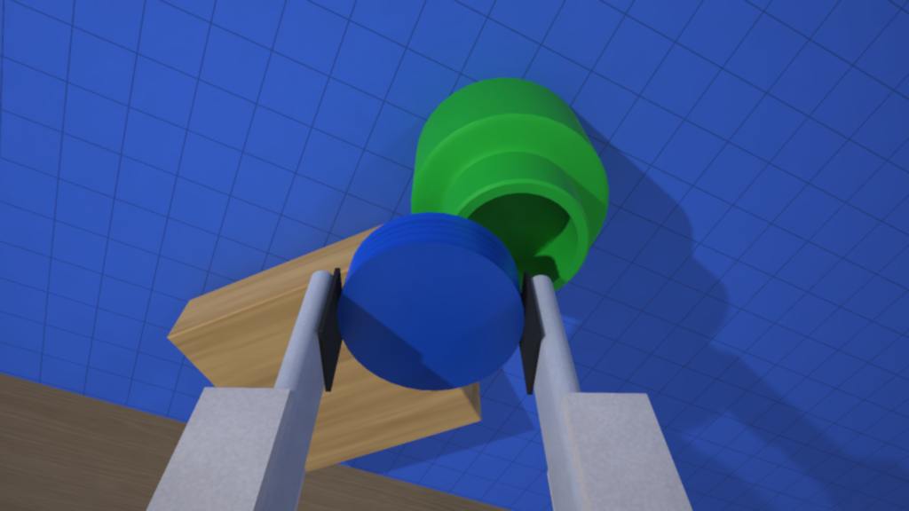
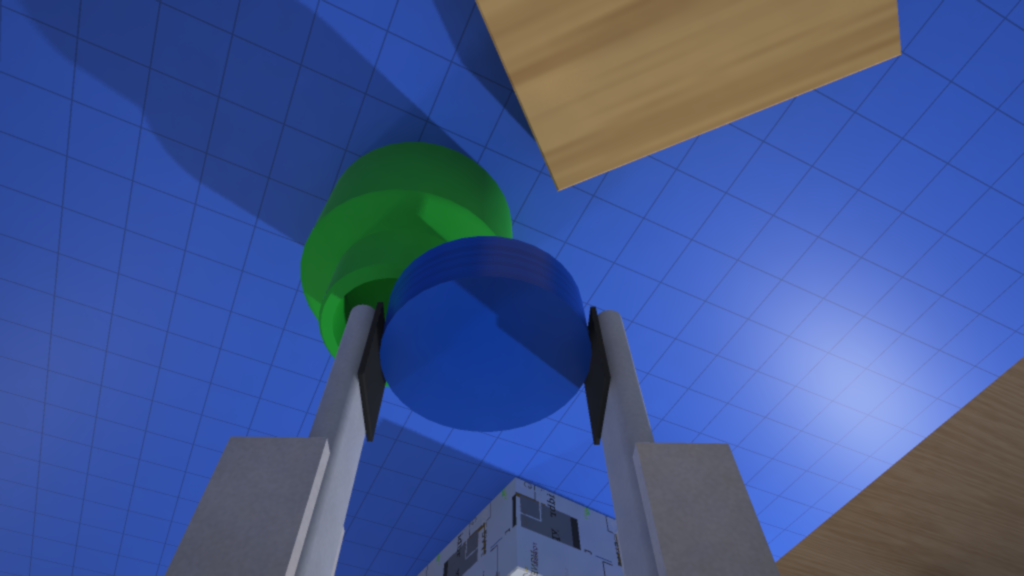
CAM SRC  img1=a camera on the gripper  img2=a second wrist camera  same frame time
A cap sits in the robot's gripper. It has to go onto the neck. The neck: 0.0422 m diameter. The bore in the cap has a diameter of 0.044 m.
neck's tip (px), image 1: [517, 246]
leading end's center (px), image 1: [433, 287]
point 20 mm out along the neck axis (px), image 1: [525, 289]
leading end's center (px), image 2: [486, 317]
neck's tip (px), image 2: [397, 332]
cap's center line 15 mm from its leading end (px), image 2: [486, 358]
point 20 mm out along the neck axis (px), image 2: [386, 383]
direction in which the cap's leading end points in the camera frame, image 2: [-0.04, -0.60, 0.80]
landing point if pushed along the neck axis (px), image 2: [486, 302]
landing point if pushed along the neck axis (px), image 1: [433, 274]
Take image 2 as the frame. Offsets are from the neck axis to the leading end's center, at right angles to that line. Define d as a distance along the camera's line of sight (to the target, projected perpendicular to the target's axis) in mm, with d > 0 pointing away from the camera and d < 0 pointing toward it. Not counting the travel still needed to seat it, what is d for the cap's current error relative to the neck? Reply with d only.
-13
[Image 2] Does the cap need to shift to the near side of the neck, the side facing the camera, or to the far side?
far
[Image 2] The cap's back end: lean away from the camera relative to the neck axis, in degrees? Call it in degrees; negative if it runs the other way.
+2
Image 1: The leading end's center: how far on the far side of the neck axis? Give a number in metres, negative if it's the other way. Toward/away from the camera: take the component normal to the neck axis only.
+0.007
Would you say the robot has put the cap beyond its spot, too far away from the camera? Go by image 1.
Yes
